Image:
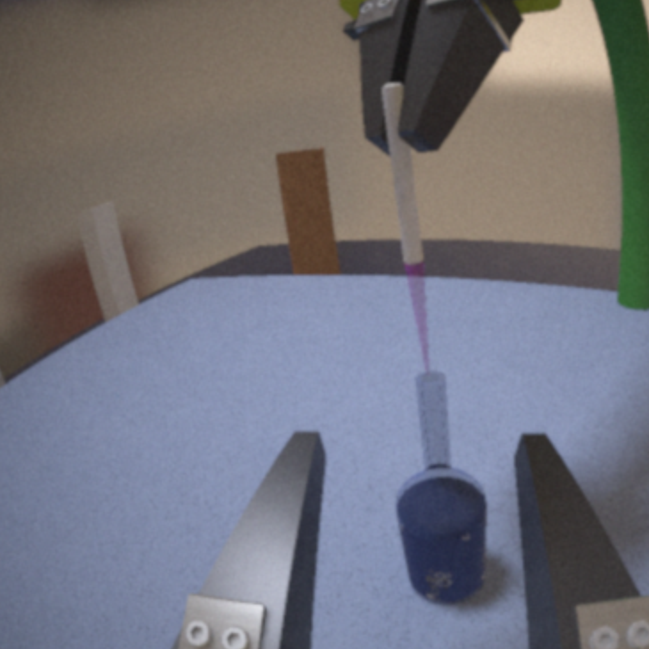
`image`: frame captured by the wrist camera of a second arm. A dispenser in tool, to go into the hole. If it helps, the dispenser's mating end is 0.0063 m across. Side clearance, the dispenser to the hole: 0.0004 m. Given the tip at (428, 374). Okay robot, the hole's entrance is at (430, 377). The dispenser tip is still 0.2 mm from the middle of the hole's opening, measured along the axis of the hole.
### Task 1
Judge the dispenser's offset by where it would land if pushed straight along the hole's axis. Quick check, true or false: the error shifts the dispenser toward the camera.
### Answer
False
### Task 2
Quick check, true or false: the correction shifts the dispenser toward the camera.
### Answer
True
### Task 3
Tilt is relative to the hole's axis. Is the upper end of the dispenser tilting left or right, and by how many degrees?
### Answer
Left, 2 degrees
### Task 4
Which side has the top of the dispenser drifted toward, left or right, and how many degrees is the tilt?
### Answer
Left, 2°
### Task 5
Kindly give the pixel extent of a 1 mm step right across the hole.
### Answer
2.7
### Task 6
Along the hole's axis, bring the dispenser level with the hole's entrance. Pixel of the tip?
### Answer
(428, 375)
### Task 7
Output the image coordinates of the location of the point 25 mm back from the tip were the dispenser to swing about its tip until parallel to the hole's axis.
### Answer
(422, 311)
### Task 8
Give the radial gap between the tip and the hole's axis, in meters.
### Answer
0.0022
